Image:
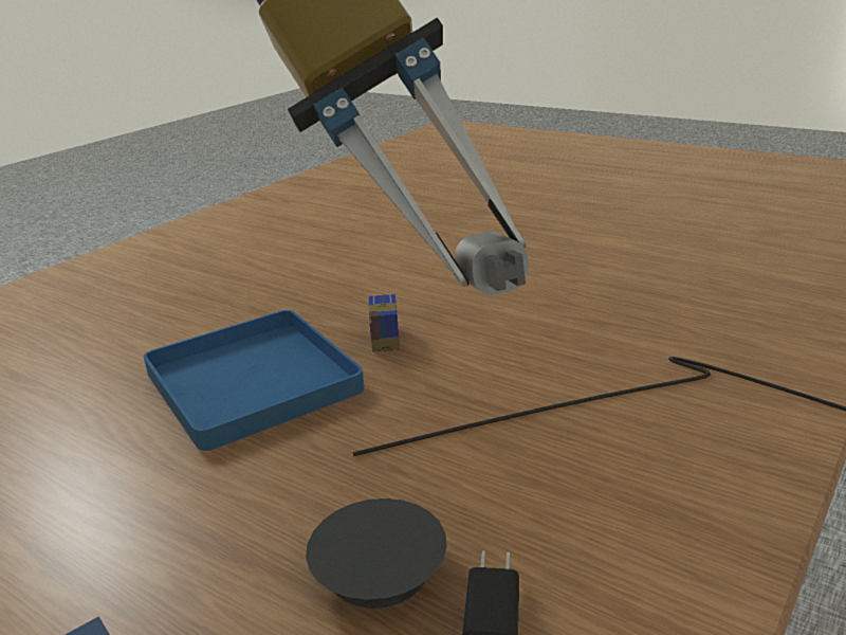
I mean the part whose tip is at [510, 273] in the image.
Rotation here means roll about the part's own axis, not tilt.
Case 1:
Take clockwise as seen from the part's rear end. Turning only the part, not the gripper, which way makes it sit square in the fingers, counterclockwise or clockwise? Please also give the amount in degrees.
clockwise, 21 degrees

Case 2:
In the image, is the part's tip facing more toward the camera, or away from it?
toward

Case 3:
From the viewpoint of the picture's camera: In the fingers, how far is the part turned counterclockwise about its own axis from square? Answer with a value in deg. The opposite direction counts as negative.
-21
